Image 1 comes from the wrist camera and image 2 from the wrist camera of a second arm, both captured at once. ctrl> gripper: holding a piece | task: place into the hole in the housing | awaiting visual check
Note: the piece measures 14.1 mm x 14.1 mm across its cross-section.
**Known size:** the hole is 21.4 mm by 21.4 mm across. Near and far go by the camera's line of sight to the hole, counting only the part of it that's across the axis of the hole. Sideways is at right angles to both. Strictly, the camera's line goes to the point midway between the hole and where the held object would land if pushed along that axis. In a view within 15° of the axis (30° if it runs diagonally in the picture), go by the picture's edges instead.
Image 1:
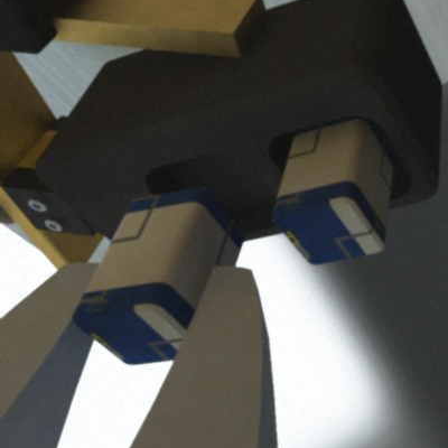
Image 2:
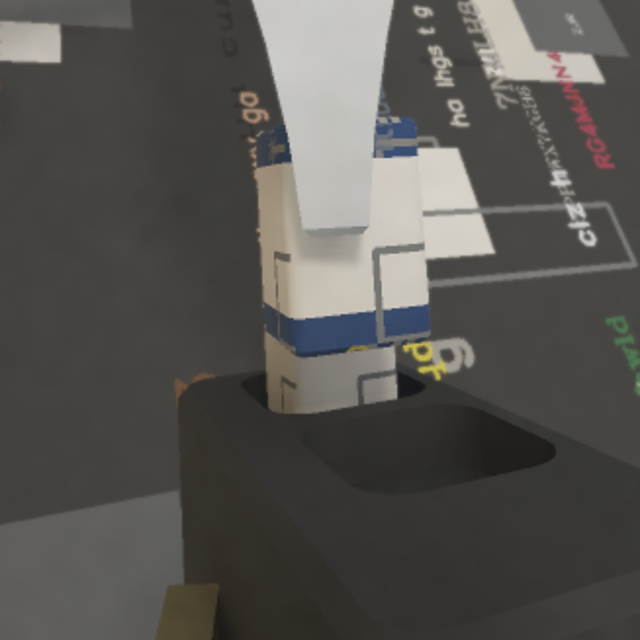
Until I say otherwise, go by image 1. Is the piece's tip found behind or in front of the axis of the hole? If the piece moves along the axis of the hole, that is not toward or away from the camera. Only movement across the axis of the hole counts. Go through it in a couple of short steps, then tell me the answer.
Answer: Image 1: tip at (191, 218), hole at (218, 198)
Image 2: tip at (344, 337), hole at (422, 441)
Let g be the gap along the axis, d the offset away from image 1's camera, and s the offset to the right in image 1
s ≈ -2.9 mm
In image 1 it looks 4.3 mm out along the axis: 0.79 g + 0.61 d + 0.01 s = 4.3
In image 2 it looks -7.2 mm across the axis (right is positive): 0.94 d + 0.34 s = -7.2
Solving: g = 10.6 mm, d = -6.6 mm
Answer: in front
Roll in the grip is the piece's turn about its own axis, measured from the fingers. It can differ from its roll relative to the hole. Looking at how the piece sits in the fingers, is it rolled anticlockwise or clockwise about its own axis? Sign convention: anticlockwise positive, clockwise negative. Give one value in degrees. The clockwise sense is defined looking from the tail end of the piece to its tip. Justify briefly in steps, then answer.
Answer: Across its tip, its midline runs from (157, 224) to (226, 212)
Square in the fingers, that would run from (152, 217) to (230, 219)
So it's rolled about 17° anticlockwise
Answer: 17
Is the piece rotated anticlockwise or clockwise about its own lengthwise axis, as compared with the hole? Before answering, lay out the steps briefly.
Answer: Across its tip, its midline runs from (157, 224) to (226, 212)
Matched to the hole, that would run from (158, 226) to (224, 210)
So it's rolled about 4° clockwise
Answer: clockwise
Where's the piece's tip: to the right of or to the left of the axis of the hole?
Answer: left
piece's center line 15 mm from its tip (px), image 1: (157, 297)
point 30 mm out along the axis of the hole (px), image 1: (161, 349)
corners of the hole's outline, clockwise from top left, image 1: (132, 173), (235, 146), (297, 222), (202, 243)
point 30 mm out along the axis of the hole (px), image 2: (402, 144)
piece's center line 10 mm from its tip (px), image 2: (338, 238)
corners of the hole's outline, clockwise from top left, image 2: (288, 429), (458, 399), (581, 456), (369, 504)
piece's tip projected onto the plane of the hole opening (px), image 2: (350, 445)
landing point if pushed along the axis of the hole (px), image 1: (210, 171)
